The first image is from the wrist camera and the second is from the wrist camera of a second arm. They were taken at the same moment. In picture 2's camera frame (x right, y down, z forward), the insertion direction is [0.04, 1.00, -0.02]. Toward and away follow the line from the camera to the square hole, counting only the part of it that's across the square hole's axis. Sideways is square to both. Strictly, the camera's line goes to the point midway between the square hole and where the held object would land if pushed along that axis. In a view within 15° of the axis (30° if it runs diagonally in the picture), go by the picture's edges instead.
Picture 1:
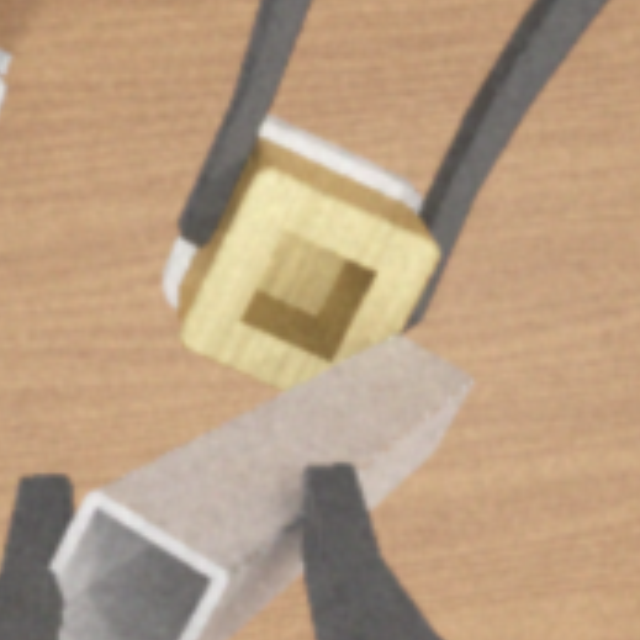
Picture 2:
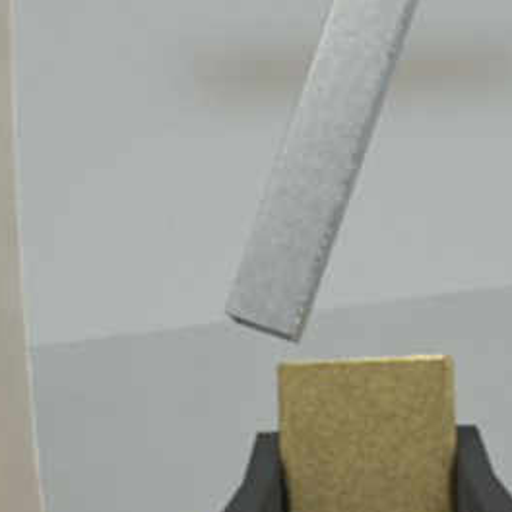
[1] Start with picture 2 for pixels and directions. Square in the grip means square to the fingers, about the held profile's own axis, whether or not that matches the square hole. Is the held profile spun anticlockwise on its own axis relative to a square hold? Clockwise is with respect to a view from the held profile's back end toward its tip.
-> no

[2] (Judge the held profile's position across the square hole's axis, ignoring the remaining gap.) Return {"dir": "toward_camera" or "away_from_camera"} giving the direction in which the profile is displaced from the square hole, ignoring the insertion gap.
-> {"dir": "away_from_camera"}

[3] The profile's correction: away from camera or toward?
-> Toward the camera.

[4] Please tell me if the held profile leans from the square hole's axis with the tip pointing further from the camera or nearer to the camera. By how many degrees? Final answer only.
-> 1.1 degrees further

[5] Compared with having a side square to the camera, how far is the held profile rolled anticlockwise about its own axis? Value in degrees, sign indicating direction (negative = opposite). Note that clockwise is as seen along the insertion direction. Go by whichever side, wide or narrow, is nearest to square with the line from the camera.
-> -9.5

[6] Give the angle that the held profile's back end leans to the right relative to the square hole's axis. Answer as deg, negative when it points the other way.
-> 21.2

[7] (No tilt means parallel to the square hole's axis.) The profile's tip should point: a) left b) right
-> b

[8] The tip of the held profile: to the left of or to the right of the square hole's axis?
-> left

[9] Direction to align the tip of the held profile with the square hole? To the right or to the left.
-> right
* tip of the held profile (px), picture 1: (412, 394)
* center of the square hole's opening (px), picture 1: (308, 297)
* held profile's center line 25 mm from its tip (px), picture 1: (360, 431)
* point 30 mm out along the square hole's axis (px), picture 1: (333, 378)
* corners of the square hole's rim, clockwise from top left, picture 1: (284, 228), (379, 272), (331, 363), (238, 321)
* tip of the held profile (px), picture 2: (263, 329)
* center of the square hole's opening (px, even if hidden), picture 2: (364, 366)
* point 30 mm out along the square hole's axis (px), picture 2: (355, 145)
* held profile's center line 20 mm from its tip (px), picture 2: (310, 193)
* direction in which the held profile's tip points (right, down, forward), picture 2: [-0.33, 0.94, -0.01]
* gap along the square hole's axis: 6 mm
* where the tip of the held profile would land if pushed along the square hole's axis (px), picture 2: (264, 372)
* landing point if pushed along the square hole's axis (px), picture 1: (405, 378)
